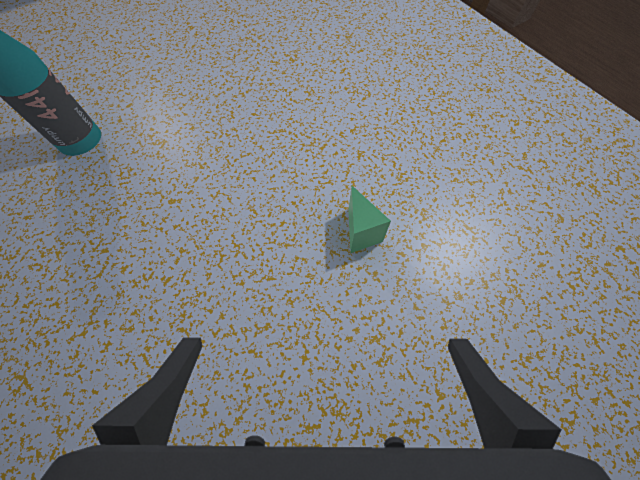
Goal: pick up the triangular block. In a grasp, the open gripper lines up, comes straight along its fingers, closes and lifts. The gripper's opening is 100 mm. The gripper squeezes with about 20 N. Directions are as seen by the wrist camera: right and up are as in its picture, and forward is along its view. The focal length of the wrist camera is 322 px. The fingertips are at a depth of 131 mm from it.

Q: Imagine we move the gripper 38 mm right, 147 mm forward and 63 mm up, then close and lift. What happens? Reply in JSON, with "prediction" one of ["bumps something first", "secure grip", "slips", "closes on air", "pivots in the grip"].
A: {"prediction": "secure grip"}
